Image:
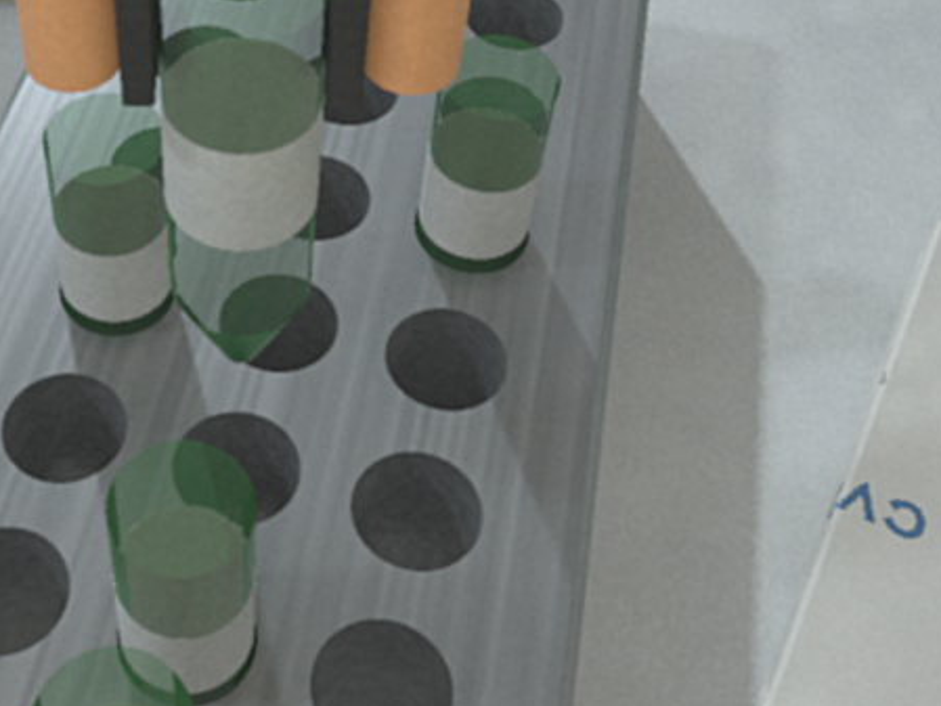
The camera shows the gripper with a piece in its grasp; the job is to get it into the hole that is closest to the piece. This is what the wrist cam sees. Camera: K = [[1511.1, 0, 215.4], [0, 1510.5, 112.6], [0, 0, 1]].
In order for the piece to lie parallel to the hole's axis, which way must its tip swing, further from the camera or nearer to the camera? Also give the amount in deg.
0 deg
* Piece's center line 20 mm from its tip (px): [241, 210]
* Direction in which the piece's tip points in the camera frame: [0.01, 0.68, 0.73]
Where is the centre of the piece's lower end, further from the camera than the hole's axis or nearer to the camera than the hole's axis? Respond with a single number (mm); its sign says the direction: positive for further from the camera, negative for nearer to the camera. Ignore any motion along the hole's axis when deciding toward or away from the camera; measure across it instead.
1.0
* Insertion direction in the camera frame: [0.01, 0.68, 0.73]
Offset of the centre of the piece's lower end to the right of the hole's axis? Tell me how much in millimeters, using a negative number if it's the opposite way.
0.3
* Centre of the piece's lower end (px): [240, 349]
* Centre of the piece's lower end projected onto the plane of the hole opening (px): [239, 458]
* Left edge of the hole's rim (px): [172, 466]
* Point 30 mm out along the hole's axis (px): [237, 290]
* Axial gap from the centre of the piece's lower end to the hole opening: 19.5 mm
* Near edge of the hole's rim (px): [236, 526]
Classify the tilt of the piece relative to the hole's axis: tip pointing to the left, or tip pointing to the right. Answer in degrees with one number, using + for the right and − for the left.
0
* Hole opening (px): [236, 467]
